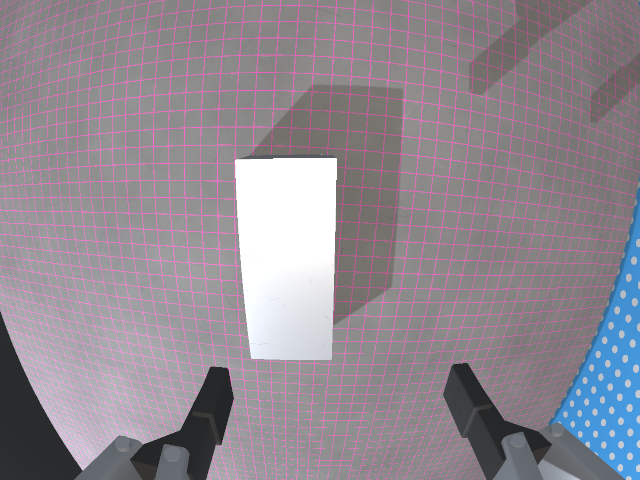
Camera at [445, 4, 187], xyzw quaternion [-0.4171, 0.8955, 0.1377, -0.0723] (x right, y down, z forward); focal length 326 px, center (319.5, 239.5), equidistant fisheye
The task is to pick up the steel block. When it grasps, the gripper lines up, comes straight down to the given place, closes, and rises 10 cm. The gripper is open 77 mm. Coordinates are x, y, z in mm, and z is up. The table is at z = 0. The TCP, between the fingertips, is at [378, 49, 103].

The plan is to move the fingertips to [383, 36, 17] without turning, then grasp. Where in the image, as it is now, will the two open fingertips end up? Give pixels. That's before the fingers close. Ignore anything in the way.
[274, 260] and [408, 261]

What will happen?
A finger hits the steel block on the way in.
